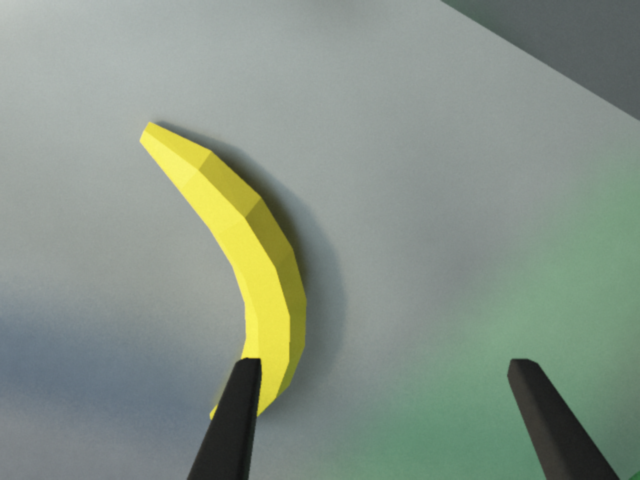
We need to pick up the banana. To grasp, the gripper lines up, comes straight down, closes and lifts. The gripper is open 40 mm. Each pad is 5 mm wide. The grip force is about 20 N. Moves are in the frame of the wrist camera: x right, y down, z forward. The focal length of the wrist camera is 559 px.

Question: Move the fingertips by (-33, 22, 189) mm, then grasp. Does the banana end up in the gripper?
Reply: No

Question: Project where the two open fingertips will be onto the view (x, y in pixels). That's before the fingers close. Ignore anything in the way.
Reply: (235, 324) and (315, 325)

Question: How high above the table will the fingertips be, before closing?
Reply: 35 mm

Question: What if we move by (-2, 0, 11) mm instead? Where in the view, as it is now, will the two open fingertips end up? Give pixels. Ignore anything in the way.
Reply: (257, 353) and (477, 354)

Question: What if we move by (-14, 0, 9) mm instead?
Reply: (185, 355) and (410, 356)
